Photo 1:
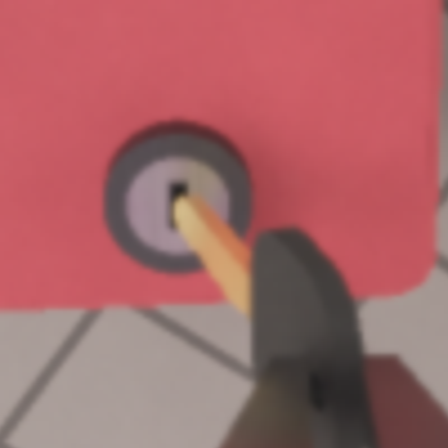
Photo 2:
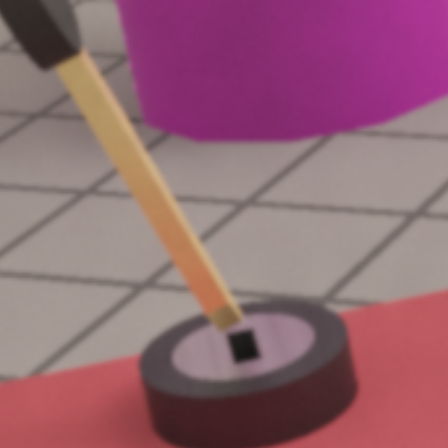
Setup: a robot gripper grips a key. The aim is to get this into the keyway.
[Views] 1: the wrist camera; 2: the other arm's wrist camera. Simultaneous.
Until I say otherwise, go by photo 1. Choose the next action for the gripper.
Swing the key's tail end 17 degrees to the left, pivoting on its tip. Move the key 1 mm to the left. Then slide it straight in.
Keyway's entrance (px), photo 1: (178, 206)
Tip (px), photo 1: (183, 211)
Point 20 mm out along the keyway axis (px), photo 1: (178, 272)
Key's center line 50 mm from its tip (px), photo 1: (342, 402)
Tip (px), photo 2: (230, 322)
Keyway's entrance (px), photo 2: (243, 346)
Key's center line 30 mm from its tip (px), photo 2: (48, 21)
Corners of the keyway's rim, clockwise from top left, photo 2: (225, 334), (253, 328), (262, 359), (234, 365)
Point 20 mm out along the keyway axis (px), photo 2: (198, 132)
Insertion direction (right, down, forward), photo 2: [0.08, 0.88, 0.48]
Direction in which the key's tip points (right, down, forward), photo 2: [0.37, 0.78, 0.50]
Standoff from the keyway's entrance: 3 mm
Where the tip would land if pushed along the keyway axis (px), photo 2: (236, 350)
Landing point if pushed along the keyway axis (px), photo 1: (183, 202)
